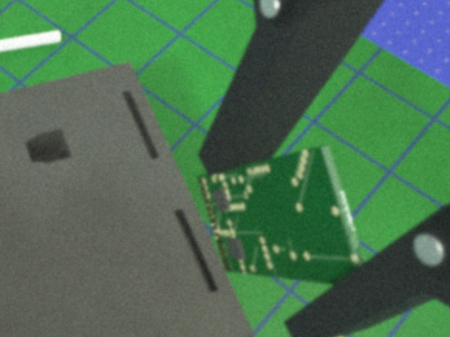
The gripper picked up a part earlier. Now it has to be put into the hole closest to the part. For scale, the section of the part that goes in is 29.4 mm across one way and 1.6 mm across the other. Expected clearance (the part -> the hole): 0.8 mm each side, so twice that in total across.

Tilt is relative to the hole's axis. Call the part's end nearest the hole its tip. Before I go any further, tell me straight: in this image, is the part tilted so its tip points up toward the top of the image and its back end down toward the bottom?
Yes
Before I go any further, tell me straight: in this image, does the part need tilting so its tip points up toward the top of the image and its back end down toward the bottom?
No
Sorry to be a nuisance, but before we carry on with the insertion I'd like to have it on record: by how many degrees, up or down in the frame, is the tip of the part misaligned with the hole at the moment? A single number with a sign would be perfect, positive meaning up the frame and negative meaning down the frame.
+23°
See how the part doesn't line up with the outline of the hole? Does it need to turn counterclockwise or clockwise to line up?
clockwise
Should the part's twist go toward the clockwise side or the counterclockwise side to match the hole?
clockwise
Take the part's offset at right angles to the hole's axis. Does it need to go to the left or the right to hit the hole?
right
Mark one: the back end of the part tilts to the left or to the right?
right
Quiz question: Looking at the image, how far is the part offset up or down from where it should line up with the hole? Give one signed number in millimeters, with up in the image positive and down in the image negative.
-3.1 mm
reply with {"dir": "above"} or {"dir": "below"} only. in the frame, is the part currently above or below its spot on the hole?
{"dir": "below"}
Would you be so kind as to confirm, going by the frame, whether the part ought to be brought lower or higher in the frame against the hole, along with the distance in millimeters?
Higher, 3.1 mm
